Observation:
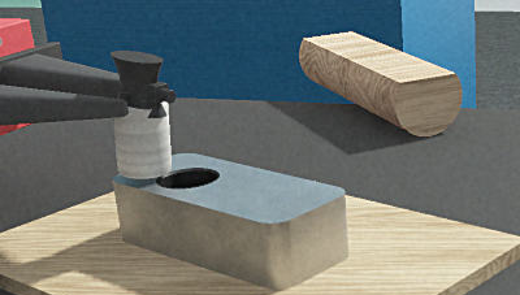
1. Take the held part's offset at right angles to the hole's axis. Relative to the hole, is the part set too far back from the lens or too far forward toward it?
Too far back from the lens, 7.3 mm.
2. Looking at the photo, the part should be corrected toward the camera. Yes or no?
Yes
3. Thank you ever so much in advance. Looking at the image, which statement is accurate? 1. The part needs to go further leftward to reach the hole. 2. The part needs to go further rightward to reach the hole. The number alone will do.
2
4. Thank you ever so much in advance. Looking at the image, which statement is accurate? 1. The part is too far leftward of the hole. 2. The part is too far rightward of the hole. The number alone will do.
1
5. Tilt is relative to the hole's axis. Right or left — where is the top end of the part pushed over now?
It is pushed over to the right.
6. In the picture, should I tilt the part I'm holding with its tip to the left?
No
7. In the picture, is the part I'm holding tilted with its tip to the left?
Yes
